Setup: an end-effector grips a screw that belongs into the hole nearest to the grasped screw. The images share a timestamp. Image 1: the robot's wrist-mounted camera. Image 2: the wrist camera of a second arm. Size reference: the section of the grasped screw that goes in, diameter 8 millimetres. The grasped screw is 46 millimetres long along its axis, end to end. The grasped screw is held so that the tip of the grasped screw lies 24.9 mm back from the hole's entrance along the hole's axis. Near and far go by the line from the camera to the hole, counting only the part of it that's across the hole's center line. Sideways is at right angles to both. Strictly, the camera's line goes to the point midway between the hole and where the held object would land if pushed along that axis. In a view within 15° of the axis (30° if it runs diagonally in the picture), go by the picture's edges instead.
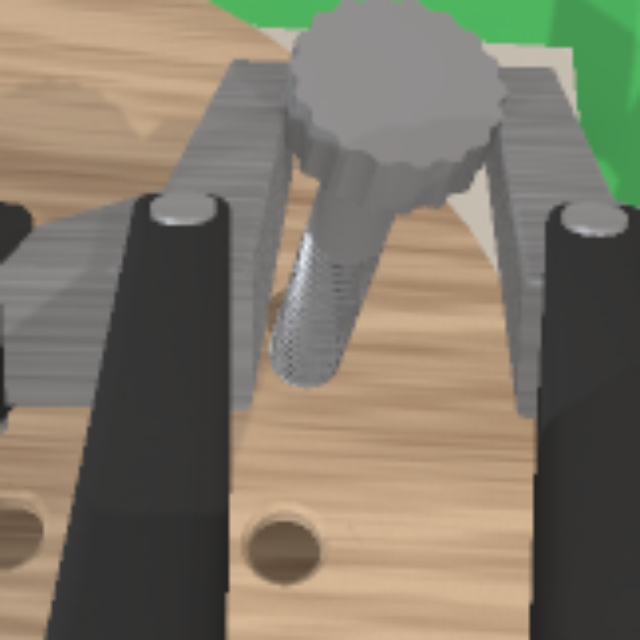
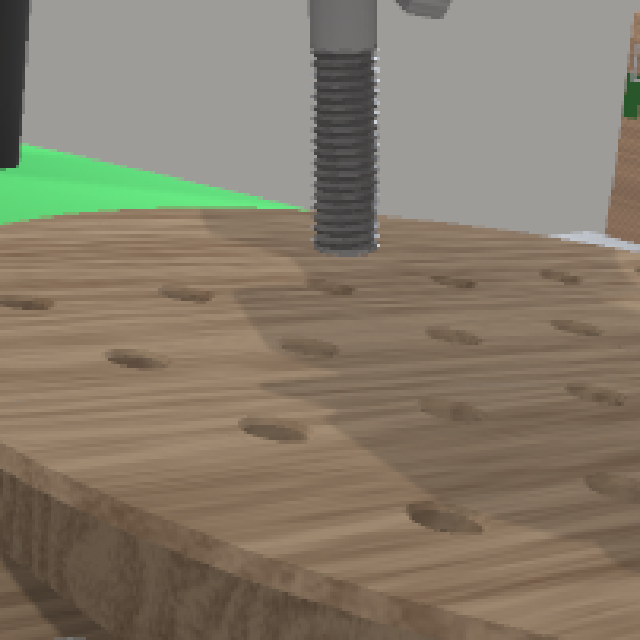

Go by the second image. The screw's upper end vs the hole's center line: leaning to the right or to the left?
Left
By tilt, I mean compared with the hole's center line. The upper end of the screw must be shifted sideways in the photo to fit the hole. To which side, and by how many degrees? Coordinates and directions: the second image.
Right, 7°
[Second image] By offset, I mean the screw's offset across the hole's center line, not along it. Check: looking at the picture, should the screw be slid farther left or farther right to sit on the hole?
Farther left
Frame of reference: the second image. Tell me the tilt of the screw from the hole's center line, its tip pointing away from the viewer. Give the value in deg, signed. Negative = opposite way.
4
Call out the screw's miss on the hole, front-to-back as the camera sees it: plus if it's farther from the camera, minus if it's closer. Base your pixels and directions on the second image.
-6.5 mm
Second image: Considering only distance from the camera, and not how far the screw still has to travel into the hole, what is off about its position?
It is too close to the camera
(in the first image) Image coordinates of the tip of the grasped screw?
(303, 356)
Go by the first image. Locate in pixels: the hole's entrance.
(285, 542)
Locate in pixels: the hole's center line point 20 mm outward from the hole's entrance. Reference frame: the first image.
(293, 451)
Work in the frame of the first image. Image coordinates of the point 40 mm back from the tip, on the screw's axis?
(383, 124)
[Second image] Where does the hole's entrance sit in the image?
(276, 429)
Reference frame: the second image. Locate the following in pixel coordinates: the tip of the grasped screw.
(345, 248)
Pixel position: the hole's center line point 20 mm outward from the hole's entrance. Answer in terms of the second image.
(298, 271)
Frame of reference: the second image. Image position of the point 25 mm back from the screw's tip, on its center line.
(343, 34)
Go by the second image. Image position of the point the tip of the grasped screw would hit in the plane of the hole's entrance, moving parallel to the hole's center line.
(316, 451)
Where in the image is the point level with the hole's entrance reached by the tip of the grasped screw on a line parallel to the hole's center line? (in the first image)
(293, 475)
